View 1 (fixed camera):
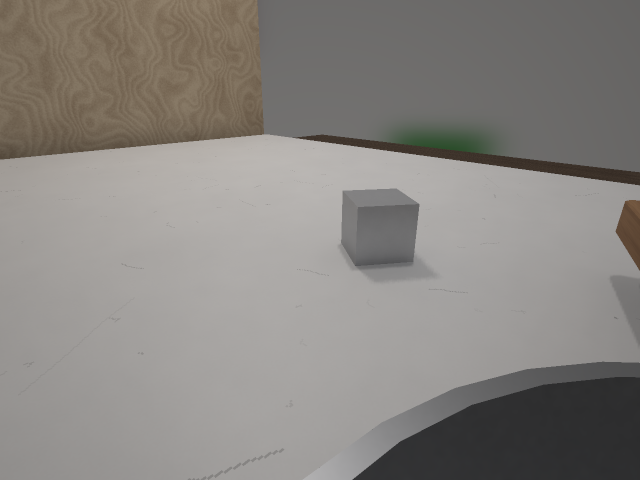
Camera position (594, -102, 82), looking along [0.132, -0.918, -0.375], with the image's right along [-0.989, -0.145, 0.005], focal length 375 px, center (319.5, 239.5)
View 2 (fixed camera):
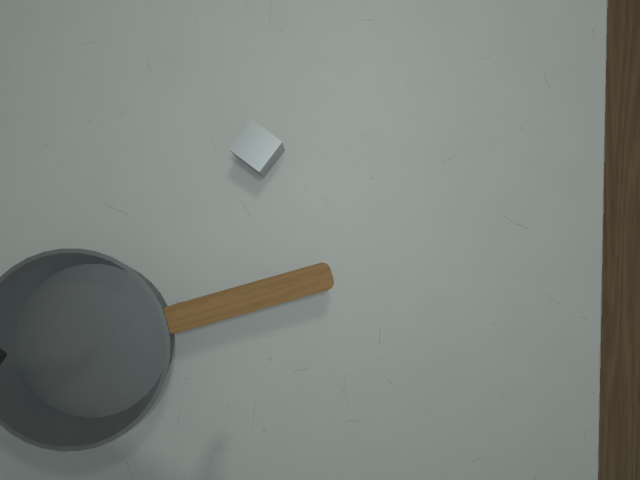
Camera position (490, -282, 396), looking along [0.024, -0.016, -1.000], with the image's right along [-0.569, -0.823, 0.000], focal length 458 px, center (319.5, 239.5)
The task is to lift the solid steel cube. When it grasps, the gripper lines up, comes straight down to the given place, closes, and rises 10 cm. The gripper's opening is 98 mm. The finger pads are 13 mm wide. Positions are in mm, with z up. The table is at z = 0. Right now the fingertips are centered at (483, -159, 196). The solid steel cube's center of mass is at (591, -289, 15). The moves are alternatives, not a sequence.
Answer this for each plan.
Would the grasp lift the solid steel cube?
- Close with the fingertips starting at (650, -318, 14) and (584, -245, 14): No.
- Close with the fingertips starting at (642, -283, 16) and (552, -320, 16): Yes.
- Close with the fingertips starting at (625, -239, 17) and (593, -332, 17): No.
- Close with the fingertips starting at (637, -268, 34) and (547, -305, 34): No.
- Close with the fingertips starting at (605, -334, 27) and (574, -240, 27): Yes.
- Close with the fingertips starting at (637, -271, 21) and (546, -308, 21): Yes.
